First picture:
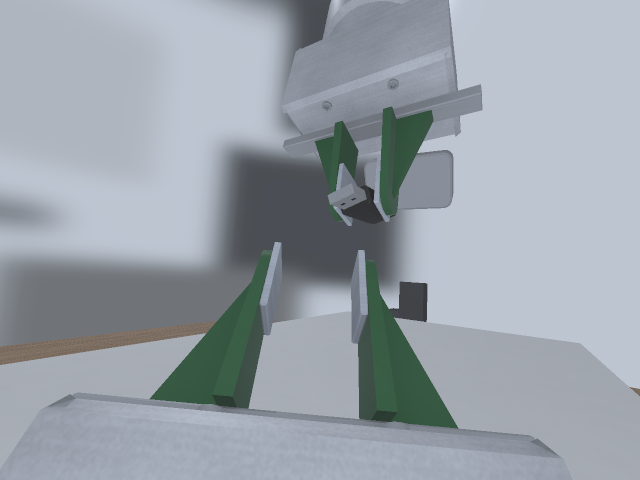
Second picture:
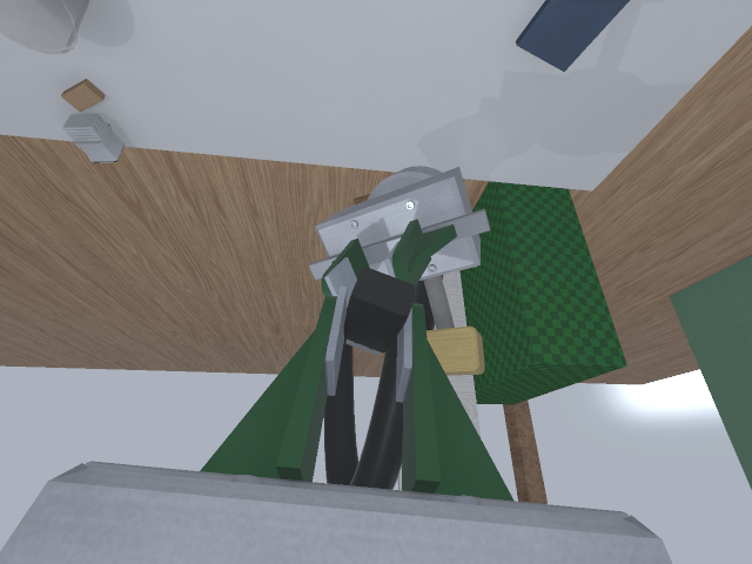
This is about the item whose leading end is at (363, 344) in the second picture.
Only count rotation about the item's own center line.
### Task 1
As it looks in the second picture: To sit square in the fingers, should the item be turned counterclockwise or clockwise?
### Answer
counterclockwise
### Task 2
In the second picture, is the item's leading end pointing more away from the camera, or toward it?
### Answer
away
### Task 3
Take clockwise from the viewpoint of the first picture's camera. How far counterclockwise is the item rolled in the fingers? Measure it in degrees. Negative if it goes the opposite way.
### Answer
14
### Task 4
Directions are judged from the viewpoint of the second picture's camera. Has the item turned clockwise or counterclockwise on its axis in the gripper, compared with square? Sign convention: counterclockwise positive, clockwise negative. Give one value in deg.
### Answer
-14
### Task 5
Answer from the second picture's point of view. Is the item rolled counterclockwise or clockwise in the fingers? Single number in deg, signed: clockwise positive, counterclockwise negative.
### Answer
14
